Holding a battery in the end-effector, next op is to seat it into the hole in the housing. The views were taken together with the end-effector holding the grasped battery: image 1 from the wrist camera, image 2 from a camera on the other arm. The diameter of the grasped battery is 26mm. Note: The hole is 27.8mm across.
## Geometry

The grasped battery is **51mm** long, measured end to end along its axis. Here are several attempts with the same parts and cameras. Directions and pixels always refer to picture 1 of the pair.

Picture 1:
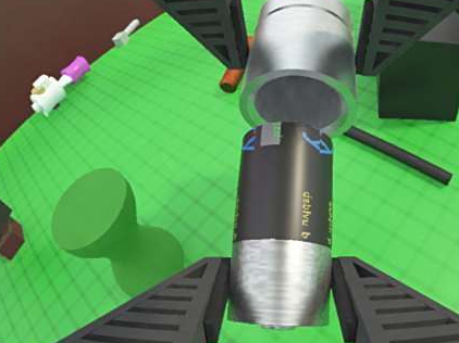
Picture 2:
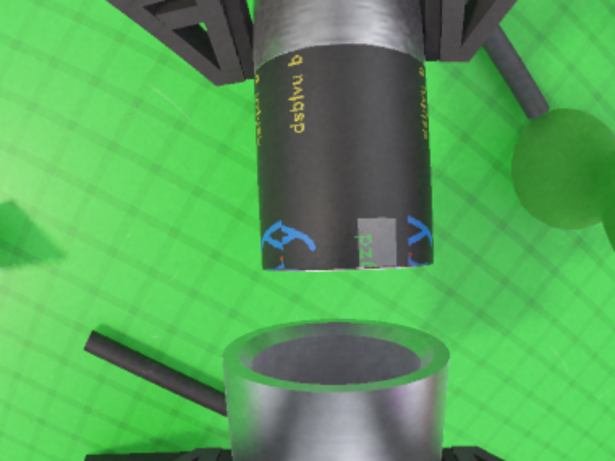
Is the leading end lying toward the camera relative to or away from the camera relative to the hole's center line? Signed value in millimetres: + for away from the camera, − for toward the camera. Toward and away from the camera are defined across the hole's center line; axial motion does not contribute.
-2

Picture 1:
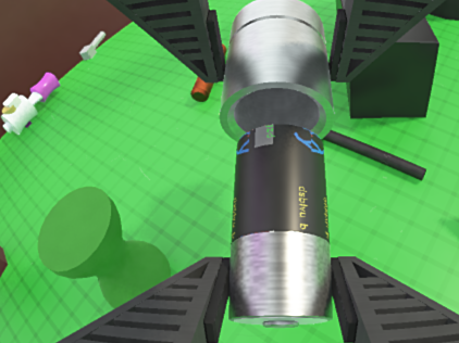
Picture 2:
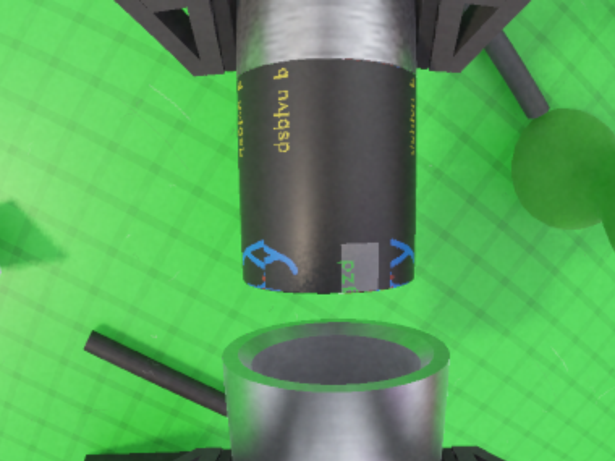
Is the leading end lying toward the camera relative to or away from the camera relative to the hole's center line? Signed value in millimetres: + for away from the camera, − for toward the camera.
-2

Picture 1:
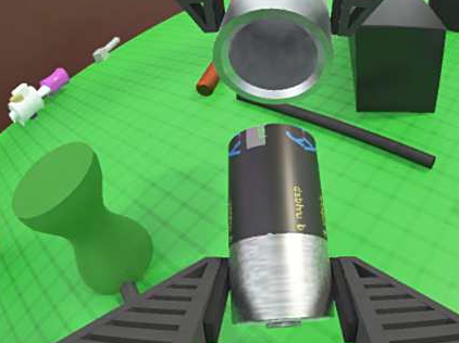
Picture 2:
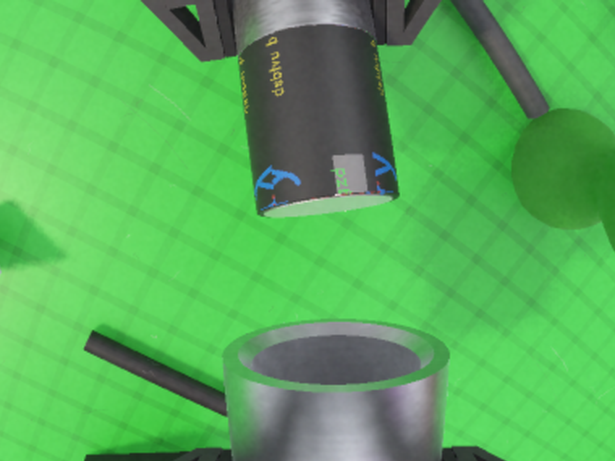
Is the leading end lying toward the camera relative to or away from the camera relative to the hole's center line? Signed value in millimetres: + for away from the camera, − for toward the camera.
15

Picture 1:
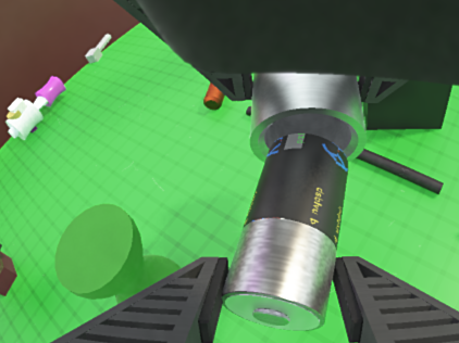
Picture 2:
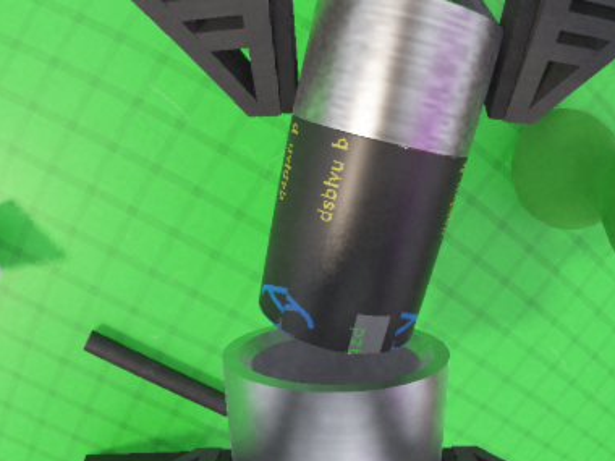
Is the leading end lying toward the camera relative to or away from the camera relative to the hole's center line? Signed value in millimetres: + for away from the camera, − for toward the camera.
3
